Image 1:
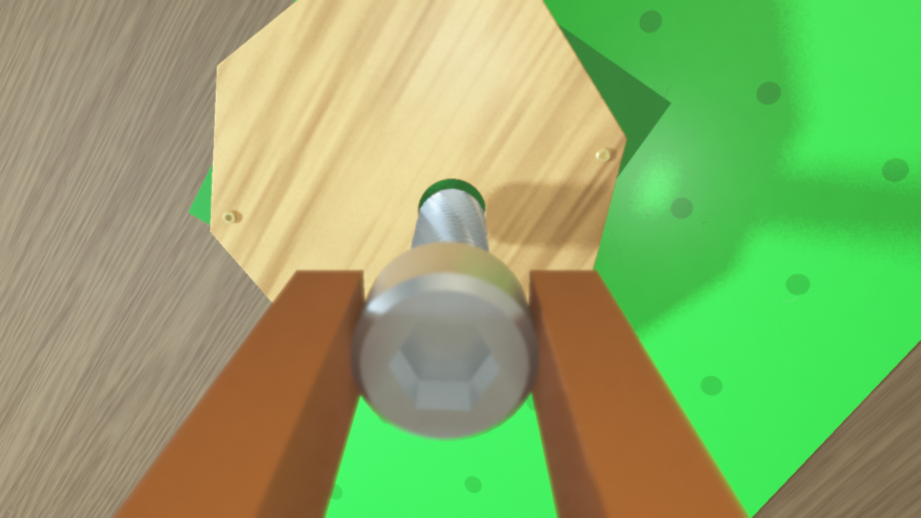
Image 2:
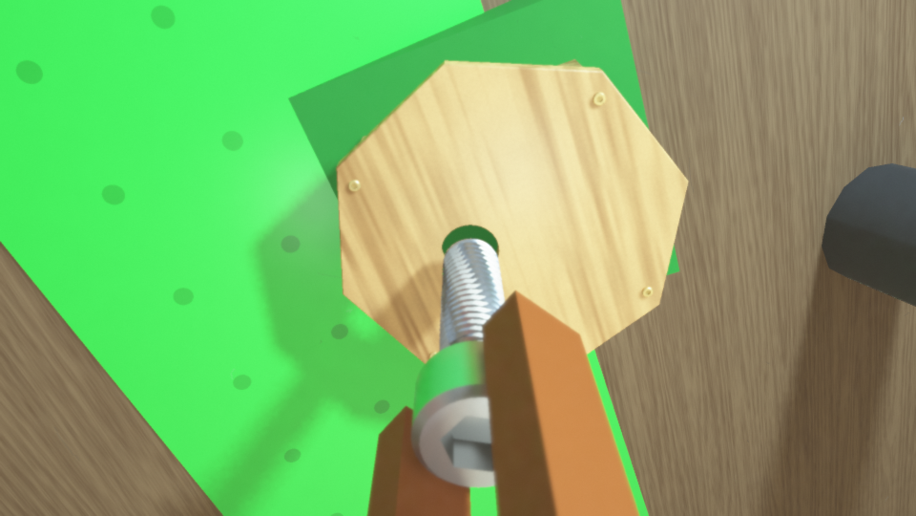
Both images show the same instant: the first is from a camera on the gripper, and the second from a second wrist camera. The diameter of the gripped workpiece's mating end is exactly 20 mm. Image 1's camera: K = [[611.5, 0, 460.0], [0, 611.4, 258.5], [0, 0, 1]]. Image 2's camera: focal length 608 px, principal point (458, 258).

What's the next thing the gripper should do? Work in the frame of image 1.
It's lined up and straight, so slide it straight in.
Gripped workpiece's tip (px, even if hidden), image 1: (451, 220)
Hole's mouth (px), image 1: (451, 212)
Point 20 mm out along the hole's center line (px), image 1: (450, 230)
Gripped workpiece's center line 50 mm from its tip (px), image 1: (448, 283)
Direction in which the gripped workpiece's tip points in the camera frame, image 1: [0.00, -0.33, 0.94]
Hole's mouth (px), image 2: (470, 251)
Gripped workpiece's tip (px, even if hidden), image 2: (470, 262)
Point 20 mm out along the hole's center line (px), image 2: (472, 278)
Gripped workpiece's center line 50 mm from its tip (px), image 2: (474, 347)
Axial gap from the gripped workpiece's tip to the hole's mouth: 9.0 mm
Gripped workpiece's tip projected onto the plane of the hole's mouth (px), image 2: (469, 250)
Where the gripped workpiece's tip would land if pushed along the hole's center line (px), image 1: (451, 212)
